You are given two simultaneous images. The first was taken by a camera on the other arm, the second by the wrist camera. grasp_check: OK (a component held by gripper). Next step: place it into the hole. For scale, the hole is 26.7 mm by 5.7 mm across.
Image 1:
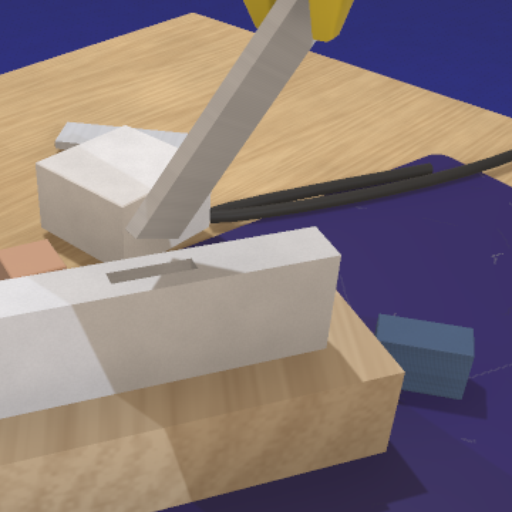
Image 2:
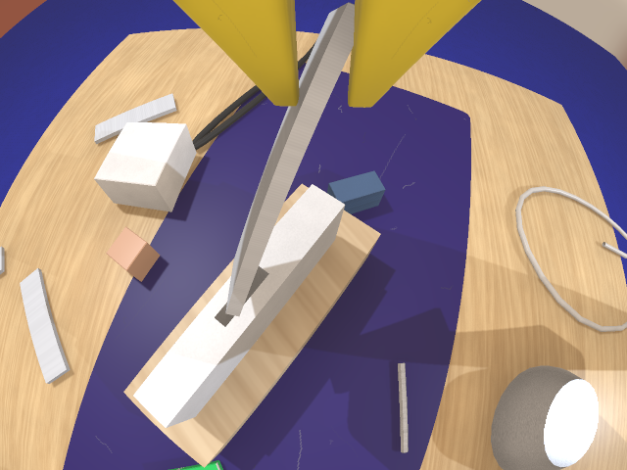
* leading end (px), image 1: (152, 234)
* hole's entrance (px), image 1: (152, 270)
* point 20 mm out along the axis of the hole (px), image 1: (152, 211)
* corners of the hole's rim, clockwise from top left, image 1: (105, 273), (191, 258), (198, 268), (111, 284)
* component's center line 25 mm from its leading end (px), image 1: (201, 162)
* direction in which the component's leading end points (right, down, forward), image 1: [-0.55, 0.75, 0.36]
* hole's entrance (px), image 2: (241, 295)
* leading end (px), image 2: (236, 286)
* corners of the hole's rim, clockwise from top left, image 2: (257, 265), (269, 273), (225, 327), (214, 317)
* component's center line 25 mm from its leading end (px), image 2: (255, 229)
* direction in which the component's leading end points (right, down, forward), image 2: [-0.39, 0.77, 0.50]
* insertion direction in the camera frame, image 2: [-0.07, 0.45, 0.89]
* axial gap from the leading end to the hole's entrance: 12.5 mm
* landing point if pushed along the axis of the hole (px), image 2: (241, 295)
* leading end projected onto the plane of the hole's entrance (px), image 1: (152, 270)
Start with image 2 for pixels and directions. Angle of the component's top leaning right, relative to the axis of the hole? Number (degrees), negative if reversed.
+19
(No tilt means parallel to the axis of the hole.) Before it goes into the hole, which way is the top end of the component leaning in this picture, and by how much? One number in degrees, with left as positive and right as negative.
-19°
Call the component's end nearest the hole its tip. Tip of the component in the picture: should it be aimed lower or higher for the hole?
higher
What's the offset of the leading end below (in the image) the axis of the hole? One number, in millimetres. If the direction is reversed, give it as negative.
0.0
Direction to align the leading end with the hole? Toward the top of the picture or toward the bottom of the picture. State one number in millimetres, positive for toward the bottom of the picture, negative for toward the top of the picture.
0.0
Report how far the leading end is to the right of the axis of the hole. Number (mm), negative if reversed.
0.0
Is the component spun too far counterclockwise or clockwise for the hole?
Counterclockwise
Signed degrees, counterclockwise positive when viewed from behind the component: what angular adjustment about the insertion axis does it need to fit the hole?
-34
